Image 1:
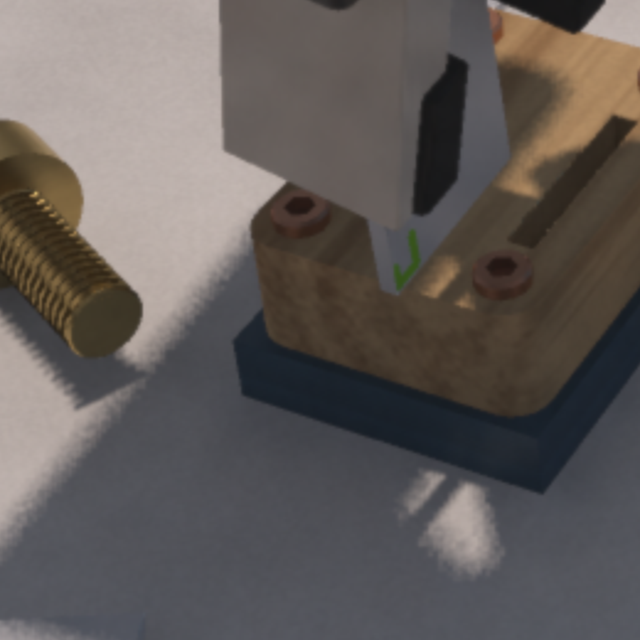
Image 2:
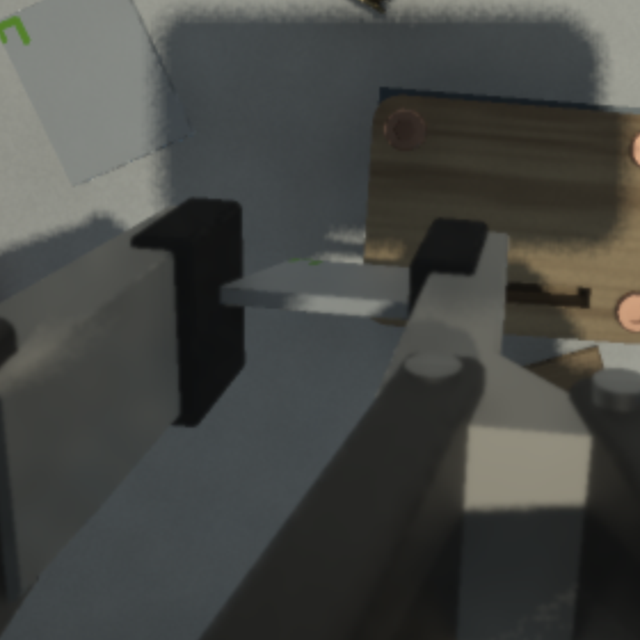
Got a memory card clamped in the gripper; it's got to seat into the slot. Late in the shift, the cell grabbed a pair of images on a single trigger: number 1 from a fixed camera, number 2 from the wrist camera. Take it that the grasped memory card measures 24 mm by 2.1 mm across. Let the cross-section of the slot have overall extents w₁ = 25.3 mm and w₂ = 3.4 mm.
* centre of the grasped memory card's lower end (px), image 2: (372, 271)
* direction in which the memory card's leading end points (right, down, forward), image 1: [0.04, 0.81, 0.59]
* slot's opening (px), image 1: (574, 178)
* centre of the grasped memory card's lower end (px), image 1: (447, 223)
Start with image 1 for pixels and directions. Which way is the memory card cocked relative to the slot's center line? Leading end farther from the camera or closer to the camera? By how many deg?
2° farther
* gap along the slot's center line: 8.7 mm
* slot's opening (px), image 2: (512, 292)
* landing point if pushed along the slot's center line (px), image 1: (454, 284)
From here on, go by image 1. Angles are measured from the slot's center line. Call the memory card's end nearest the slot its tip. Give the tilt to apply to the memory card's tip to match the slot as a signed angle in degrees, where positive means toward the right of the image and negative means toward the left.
-2°
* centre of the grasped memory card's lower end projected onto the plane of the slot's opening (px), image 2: (381, 263)
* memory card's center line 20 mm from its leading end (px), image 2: (341, 289)
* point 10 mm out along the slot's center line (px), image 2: (511, 303)
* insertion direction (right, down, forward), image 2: [-0.02, -0.10, 0.99]
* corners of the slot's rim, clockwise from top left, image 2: (435, 276), (590, 288), (589, 308), (434, 297)
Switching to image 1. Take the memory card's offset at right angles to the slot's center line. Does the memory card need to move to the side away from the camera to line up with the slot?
Yes
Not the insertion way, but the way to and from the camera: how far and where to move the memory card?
16.3 mm farther from the camera
